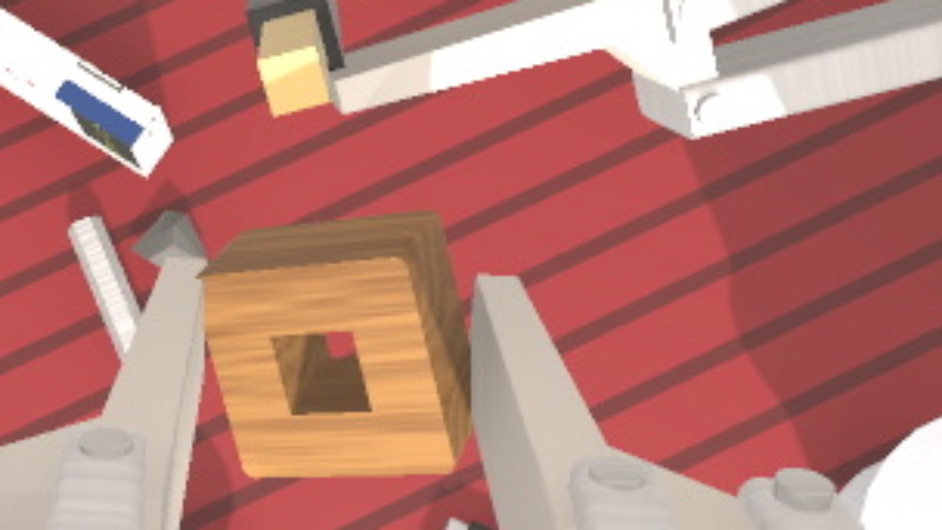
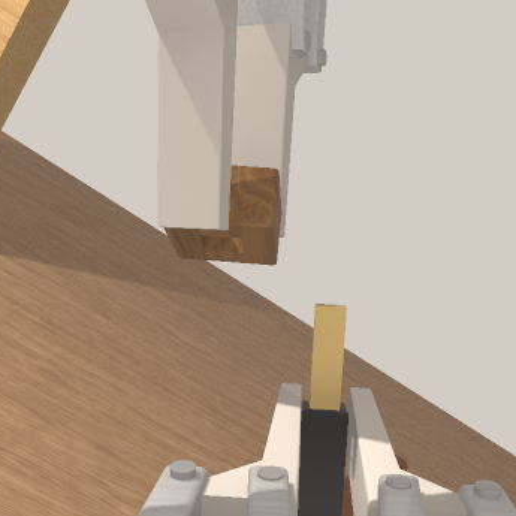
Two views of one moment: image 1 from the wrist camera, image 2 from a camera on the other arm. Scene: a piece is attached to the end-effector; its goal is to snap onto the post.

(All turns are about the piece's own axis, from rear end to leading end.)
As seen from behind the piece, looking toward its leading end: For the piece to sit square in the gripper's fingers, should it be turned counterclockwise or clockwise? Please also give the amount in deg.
clockwise, 18 degrees

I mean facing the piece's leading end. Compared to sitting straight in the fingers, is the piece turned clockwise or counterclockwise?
clockwise

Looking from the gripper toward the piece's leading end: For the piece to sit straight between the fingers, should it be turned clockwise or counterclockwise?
clockwise
